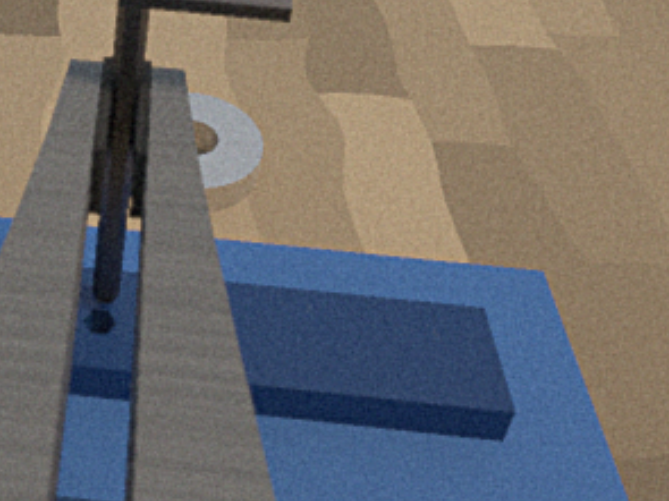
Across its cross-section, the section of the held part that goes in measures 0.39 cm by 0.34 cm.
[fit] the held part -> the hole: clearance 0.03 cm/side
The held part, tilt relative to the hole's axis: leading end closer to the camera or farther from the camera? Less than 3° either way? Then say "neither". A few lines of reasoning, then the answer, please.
Leading end at (105, 294)
30 mm back along its center line: (121, 132)
If it were straight, that would be at (118, 135)
The difference has a component of 2.9 px farther from the camera
At about 5.33 px/mm, that's 2.9 / 5.33 = 0.5 mm
Its rear end leans asin(0.5 / 30) = 1° that way, so its leading end points closer to the camera
So: neither
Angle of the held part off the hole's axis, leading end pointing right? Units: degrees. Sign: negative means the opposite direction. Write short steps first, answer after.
Leading end at (105, 294)
30 mm back along its center line: (121, 132)
If it were straight, that would be at (118, 135)
The difference has a component of 2.4 px right
At about 7.92 px/mm, that's 2.4 / 7.92 = 0.3 mm
Its rear end leans asin(0.3 / 30) = 1° that way, so its leading end points left
So: -1
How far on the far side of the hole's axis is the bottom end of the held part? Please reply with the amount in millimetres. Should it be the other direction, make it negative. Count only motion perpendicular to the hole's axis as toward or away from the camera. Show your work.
Leading end at (105, 294), hole at (99, 322)
Gap along the axis ≈ 1.6 mm
Pushed straight in, it lands at (104, 302)
Its miss has a component of 20.1 px farther from the camera
Scale that way ≈ 5.82 px/mm
Offset = 20.1 / 5.82 = 3.5 mm
So: 3.5
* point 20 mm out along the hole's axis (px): (108, 220)
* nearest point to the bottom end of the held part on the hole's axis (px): (100, 314)
